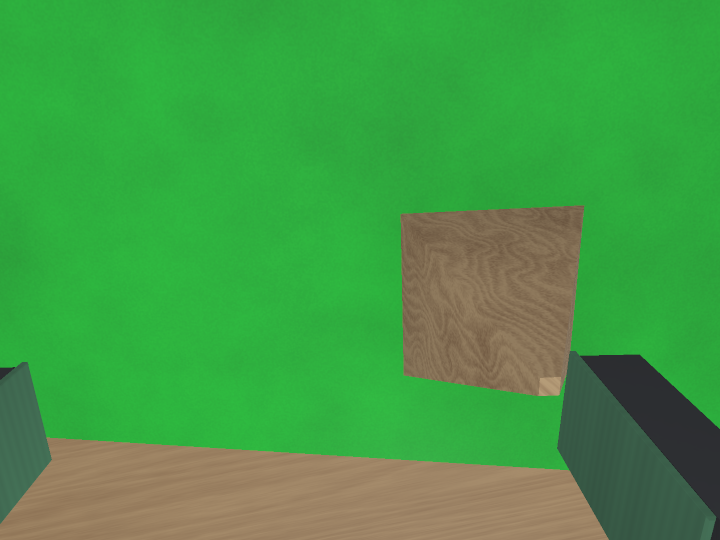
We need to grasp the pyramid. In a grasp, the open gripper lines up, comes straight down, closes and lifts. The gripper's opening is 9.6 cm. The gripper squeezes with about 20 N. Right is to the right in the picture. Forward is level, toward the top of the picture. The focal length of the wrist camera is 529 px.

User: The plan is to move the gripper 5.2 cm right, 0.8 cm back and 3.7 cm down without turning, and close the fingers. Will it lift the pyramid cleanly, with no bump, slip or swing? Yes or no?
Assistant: Yes

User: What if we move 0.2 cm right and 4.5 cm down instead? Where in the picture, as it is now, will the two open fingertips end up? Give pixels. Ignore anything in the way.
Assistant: [142, 313] and [506, 306]

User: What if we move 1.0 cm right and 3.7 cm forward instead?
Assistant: [59, 216] and [652, 205]

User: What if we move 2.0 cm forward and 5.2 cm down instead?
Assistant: [134, 232] and [498, 225]
